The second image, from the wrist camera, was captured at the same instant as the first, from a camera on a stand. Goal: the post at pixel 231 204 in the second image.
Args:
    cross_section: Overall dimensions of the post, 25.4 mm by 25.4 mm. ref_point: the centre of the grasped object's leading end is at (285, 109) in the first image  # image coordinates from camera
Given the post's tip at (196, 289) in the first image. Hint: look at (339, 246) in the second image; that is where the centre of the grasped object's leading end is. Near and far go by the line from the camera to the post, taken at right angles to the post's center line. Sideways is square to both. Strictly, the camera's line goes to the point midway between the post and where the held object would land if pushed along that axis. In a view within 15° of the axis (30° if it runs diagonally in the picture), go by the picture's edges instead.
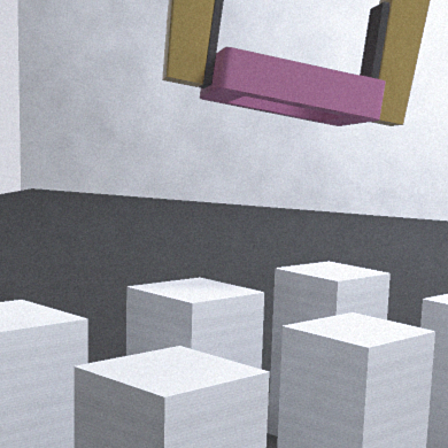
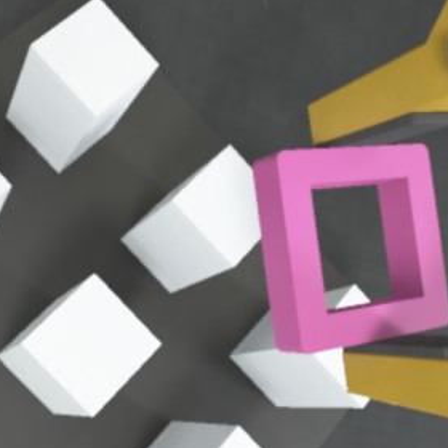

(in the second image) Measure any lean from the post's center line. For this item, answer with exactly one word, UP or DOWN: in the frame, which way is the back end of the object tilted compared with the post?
DOWN
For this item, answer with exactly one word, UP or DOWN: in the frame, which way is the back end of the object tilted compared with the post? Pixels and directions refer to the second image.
DOWN
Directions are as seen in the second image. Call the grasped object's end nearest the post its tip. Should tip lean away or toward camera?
away
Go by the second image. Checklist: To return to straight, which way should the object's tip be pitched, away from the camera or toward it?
The tip should be pitched 2° away from the camera.
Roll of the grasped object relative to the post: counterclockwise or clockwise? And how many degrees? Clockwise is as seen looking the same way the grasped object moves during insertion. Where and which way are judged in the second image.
clockwise, 35°
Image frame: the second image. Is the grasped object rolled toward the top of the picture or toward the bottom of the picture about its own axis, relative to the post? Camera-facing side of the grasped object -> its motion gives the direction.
up
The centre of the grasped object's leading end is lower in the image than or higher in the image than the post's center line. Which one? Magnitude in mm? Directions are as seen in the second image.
lower, 21.1 mm
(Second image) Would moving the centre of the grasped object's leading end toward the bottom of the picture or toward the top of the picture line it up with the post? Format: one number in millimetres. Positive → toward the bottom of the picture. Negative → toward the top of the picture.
-21.1
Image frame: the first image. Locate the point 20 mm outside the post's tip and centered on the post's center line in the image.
(198, 214)
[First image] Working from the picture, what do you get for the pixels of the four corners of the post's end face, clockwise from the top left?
(126, 286), (199, 277), (264, 292), (192, 303)
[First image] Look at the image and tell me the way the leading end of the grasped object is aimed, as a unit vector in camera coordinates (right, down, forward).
[-0.16, 0.98, 0.11]
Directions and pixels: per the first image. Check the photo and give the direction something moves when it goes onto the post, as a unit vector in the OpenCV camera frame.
[-0.07, 0.97, 0.22]
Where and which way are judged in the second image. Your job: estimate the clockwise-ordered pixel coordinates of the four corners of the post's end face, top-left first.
(172, 199), (230, 145), (287, 209), (233, 266)
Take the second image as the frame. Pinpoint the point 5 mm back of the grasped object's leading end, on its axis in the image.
(354, 244)
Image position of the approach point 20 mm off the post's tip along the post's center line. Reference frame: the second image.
(262, 185)
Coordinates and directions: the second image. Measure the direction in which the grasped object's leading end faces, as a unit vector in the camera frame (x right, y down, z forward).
[-0.46, 0.09, 0.88]
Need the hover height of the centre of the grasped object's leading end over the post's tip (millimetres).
48.4 mm
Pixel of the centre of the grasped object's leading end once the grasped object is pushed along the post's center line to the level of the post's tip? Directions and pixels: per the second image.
(246, 280)
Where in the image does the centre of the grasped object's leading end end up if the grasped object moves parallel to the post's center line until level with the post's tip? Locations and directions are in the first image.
(277, 290)
